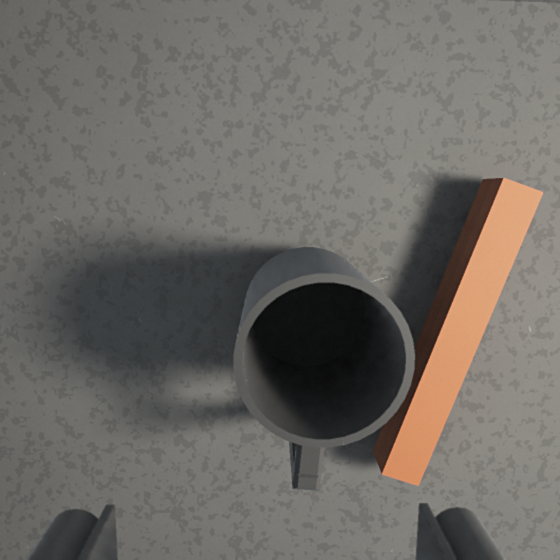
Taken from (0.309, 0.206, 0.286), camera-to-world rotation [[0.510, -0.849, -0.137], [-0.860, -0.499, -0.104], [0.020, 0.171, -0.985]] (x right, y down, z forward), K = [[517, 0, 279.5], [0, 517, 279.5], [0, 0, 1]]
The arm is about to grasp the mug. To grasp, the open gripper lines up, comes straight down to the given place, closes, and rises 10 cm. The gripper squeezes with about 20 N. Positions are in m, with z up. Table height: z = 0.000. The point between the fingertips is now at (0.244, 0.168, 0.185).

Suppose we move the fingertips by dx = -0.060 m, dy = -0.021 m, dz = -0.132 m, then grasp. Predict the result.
A finger hits the mug on the way in.
